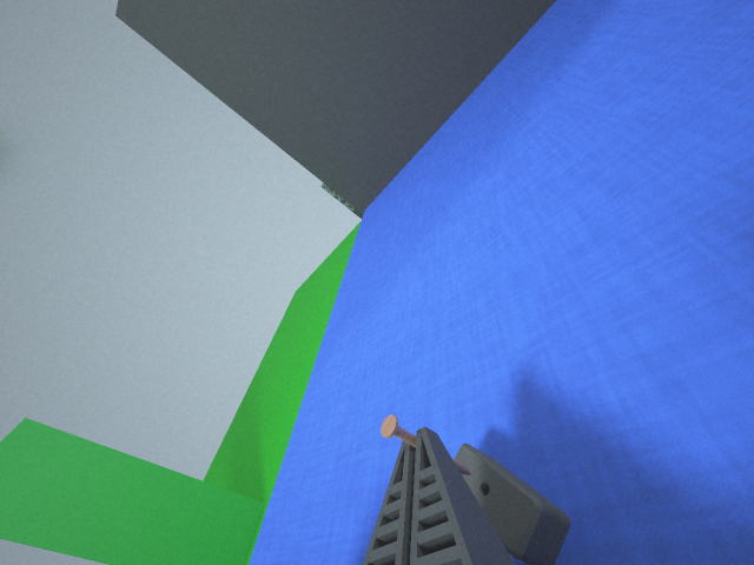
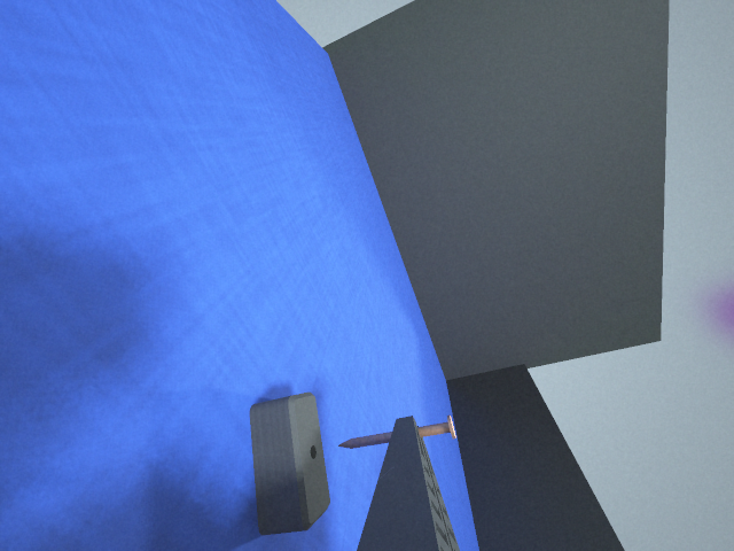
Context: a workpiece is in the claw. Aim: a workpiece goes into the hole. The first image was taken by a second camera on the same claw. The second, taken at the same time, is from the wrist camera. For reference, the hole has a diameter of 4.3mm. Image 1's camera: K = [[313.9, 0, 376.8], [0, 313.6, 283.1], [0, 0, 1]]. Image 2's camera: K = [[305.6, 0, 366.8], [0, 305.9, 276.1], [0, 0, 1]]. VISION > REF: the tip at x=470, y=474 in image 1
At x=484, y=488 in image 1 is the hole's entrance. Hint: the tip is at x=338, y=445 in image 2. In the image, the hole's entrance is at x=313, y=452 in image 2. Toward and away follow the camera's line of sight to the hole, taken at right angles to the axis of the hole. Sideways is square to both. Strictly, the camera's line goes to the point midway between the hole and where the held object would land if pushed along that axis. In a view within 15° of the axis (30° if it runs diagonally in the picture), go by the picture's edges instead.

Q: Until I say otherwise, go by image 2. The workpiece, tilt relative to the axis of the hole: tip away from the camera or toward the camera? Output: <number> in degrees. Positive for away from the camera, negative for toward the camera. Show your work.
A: If it were straight, the workpiece would be seen about 65° from end-on
It's seen about 68° from end-on
Its back end leans 68 - 65 = 3° away from the camera, so its tip points toward the camera
Answer: -3

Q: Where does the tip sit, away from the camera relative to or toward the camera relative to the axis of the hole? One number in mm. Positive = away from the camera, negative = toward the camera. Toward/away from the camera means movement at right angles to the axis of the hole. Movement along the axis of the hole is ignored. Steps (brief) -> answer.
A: Image 2: tip at x=338, y=445, hole at x=313, y=452
Image 1: tip at x=470, y=474, hole at x=484, y=488
Let g be the gap along the axis, d the offset away from image 2's camera, and s the offset downward in image 2
s ≈ -0.6 mm
In image 2 it looks 8.8 mm out along the axis: 0.88 g + 0.48 d = 8.8
In image 1 it looks -2.2 mm across the axis (down is positive): -0.92 d + 0.39 s = -2.2
Solving: g = 8.8 mm, d = 2.1 mm
Answer: 2.1

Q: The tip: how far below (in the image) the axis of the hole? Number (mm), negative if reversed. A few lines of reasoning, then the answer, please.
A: Tip at x=338, y=445, hole at x=313, y=452
Gap along the axis ≈ 8.9 mm
Pushed straight in, it lands at x=316, y=449
Its miss has a component of 1.9 px up in the image
Scale that way ≈ 3.18 px/mm
Offset = 1.9 / 3.18 = 0.6 mm
Answer: -0.6
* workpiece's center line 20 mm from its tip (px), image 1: x=433, y=452
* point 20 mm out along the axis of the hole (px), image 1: x=446, y=469
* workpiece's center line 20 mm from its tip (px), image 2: x=392, y=436
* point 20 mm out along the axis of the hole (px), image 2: x=365, y=442
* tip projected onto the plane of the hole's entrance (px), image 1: x=486, y=482

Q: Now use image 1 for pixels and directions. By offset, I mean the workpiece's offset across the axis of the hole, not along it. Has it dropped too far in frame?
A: No

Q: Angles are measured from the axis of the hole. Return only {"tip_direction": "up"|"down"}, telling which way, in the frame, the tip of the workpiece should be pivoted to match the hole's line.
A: {"tip_direction": "up"}

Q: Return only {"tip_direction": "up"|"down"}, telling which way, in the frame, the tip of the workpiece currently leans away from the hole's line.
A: {"tip_direction": "down"}
